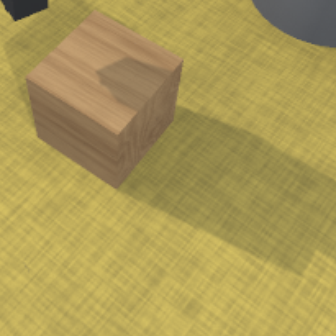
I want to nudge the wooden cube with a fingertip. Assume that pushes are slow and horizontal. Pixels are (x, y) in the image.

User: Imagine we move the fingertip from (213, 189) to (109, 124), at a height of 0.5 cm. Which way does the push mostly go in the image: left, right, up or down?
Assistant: left

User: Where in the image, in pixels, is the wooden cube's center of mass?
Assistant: (105, 100)

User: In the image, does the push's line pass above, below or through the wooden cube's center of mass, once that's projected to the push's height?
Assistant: Through it

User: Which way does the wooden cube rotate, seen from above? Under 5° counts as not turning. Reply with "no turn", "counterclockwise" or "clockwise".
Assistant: no turn
